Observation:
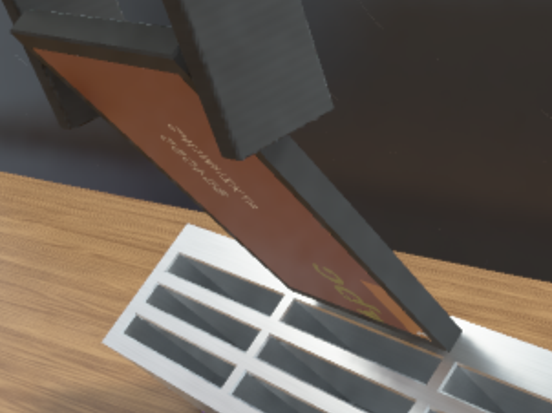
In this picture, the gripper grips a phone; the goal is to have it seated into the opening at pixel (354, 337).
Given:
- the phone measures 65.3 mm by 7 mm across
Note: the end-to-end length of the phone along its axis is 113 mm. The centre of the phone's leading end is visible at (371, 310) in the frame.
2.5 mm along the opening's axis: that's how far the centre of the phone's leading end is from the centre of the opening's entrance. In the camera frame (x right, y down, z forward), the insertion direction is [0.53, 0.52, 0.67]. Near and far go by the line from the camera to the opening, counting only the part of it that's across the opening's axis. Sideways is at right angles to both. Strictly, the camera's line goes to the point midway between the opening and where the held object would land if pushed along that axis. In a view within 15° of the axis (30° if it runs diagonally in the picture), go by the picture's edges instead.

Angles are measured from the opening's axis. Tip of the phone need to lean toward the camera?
Yes

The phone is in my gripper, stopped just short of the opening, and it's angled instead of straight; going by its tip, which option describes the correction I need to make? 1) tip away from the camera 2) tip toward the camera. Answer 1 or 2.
2

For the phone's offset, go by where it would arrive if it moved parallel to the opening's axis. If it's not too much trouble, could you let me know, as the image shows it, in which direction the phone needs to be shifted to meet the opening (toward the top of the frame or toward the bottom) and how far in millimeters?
Toward the bottom of the frame, 9.1 mm

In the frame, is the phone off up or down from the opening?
up
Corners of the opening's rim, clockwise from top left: (294, 299), (441, 358), (425, 383), (279, 320)
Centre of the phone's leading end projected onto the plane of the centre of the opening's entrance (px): (376, 314)
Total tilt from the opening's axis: 4.2 degrees
